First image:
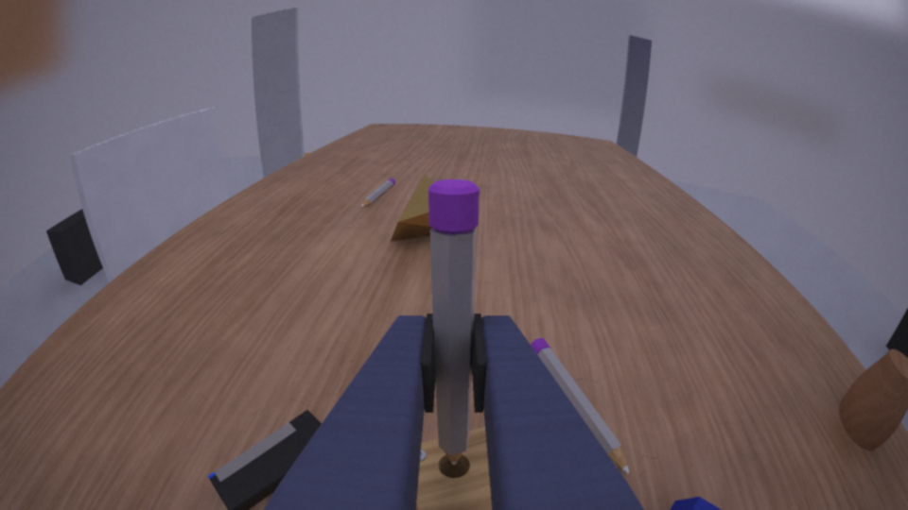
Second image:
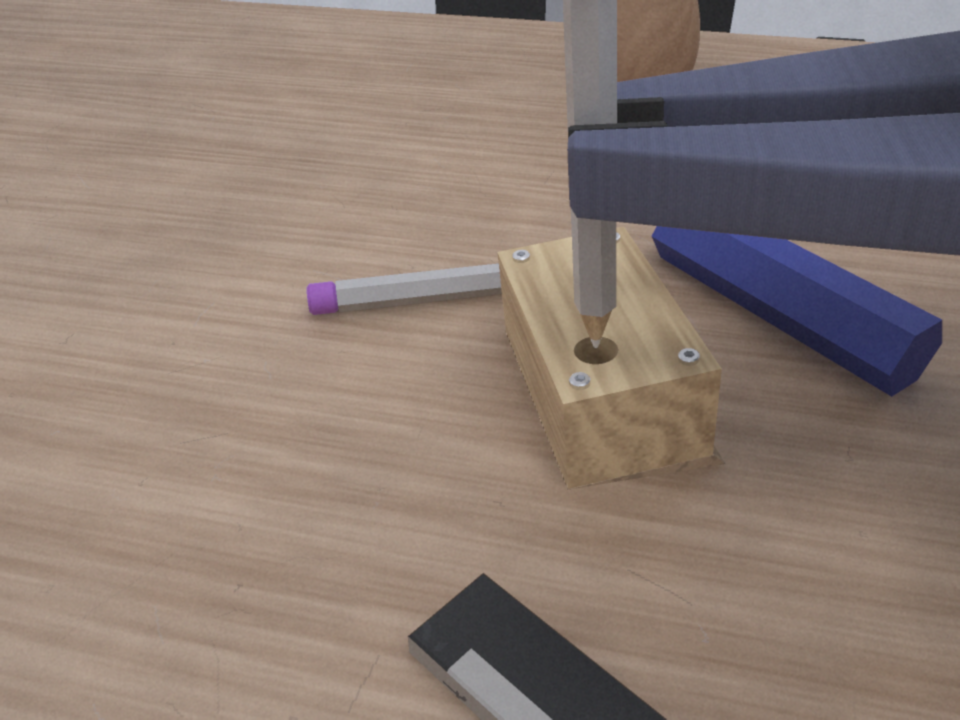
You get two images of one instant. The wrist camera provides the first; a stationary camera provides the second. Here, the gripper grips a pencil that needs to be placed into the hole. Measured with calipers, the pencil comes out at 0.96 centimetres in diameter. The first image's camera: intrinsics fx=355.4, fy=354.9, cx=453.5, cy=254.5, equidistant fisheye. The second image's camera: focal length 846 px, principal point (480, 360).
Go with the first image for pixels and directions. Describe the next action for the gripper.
It's lined up and straight, so slide it straight in.
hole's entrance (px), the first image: (454, 465)
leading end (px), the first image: (454, 463)
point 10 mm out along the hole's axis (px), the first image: (454, 448)
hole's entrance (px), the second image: (595, 350)
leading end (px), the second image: (596, 346)
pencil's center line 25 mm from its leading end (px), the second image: (594, 256)
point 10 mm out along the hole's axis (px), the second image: (595, 316)
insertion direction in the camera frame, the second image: [0.10, 0.76, 0.64]
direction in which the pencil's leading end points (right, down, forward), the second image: [0.10, 0.76, 0.64]
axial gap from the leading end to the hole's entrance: 1.1 mm
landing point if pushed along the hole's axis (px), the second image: (596, 350)
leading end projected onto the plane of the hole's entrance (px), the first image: (454, 465)
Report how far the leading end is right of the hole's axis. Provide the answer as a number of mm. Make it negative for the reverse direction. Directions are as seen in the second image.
0.0
